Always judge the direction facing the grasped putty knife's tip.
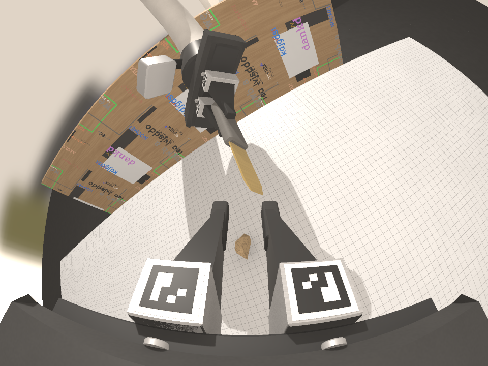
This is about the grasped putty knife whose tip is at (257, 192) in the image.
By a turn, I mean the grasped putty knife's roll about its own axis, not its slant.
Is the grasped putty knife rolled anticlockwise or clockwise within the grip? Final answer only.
Clockwise
